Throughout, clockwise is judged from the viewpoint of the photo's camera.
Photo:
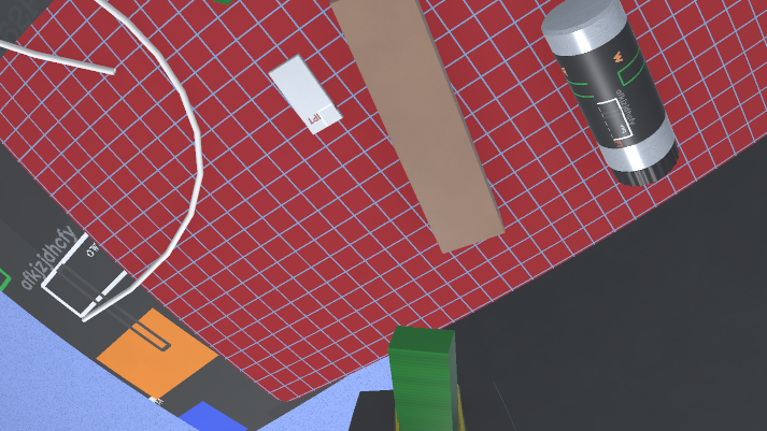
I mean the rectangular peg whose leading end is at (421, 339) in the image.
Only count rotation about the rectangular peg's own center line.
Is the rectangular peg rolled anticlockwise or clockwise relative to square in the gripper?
clockwise

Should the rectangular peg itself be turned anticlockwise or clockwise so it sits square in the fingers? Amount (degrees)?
anticlockwise, 15.0°
